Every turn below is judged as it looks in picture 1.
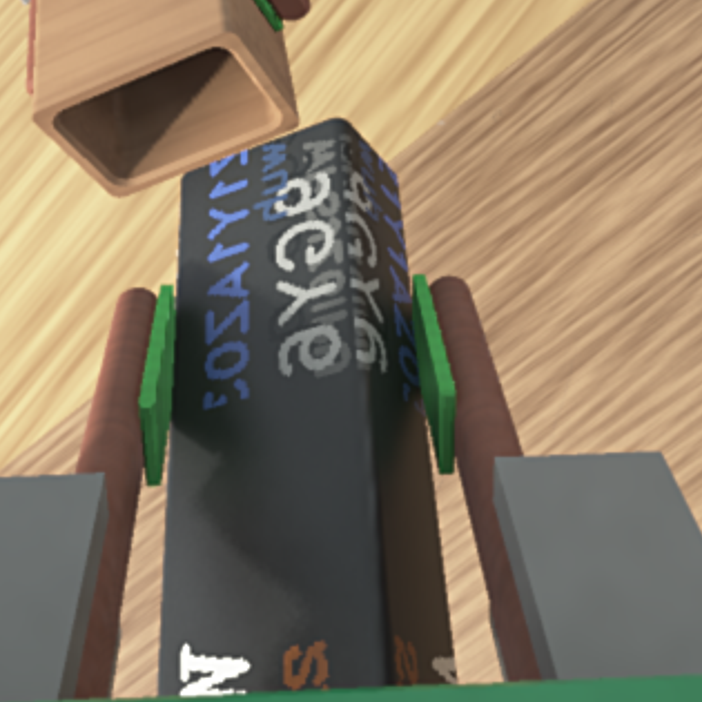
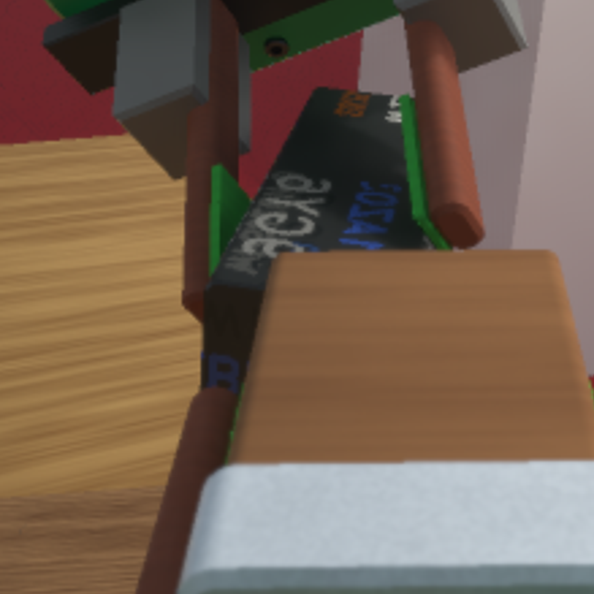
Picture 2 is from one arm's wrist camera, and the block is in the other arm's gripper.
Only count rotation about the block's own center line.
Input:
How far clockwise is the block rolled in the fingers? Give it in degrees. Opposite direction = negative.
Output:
-29
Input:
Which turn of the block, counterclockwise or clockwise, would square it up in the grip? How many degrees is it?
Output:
clockwise, 29°
